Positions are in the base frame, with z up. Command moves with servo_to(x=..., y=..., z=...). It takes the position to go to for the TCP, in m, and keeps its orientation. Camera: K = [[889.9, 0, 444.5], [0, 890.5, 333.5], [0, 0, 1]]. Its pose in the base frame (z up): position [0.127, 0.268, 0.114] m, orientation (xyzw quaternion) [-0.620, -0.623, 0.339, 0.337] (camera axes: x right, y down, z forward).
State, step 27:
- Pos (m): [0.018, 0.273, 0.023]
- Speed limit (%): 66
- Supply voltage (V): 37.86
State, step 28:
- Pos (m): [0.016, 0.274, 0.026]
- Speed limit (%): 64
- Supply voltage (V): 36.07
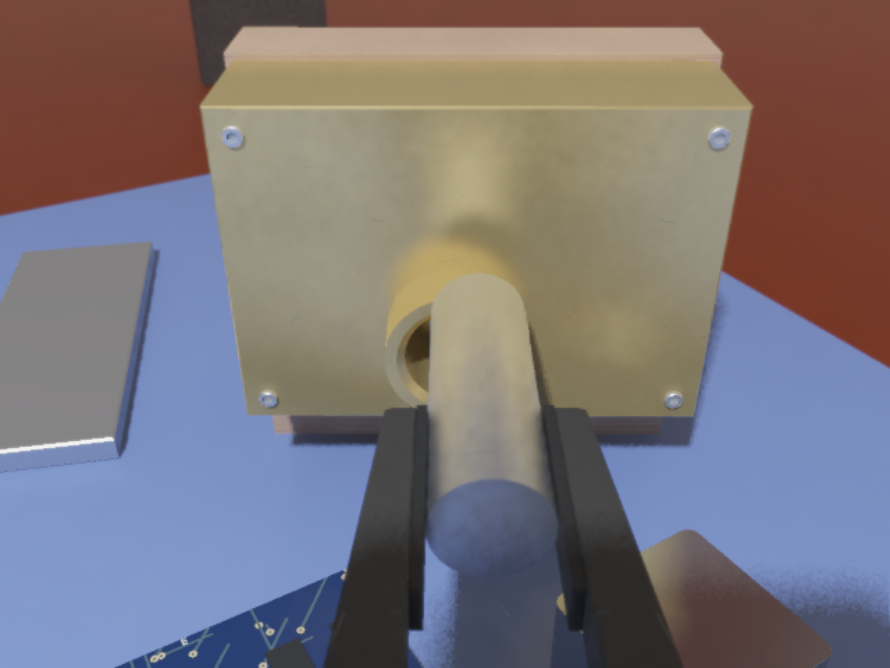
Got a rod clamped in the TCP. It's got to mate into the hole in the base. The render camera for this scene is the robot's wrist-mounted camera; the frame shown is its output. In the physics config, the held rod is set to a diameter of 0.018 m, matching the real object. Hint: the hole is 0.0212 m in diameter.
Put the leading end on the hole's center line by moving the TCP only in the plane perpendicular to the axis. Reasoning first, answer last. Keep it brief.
Now at [0.016, 0.274, 0.026]
Move by [0.000, -0.004, -0.011]
x: 0.016 + 0.000 = 0.016
y: 0.274 - 0.004 = 0.270
z: 0.026 - 0.011 = 0.015
=> servo_to(x=0.016, y=0.270, z=0.015)
